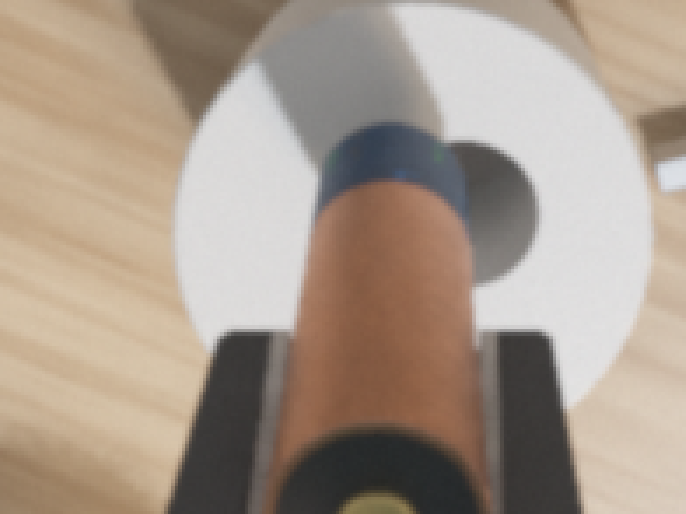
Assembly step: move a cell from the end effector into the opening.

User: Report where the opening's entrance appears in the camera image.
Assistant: [463, 214]
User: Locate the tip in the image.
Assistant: [391, 190]
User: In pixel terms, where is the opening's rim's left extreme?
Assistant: [386, 210]
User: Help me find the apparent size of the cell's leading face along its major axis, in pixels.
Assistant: 148
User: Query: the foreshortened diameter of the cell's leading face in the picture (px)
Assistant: 136
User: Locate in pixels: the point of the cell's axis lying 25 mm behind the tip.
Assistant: [387, 278]
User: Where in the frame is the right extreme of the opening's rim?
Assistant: [540, 219]
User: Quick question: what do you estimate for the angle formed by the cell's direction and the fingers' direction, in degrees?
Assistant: 18.5
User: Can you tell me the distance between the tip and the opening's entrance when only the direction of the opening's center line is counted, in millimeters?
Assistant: 7
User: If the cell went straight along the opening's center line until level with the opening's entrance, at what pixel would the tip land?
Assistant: [393, 174]
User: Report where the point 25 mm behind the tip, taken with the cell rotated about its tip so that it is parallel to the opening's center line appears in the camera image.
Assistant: [382, 255]
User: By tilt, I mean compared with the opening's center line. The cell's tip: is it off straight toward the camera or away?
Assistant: Toward, by 6.8°.
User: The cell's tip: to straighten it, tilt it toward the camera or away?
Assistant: Away, by 6.8°.
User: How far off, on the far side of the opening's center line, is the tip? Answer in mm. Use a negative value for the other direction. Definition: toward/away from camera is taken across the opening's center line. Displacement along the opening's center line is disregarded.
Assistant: -5
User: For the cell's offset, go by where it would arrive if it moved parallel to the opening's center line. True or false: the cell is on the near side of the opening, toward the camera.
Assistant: True
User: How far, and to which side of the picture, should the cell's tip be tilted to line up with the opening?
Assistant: 2.0° to the right
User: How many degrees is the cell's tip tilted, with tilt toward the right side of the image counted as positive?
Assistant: -2.0°
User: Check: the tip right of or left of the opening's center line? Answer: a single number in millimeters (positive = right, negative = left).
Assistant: -11
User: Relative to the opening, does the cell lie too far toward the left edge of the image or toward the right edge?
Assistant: It lies too far toward the left edge.
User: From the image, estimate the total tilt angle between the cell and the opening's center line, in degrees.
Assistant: 7.1
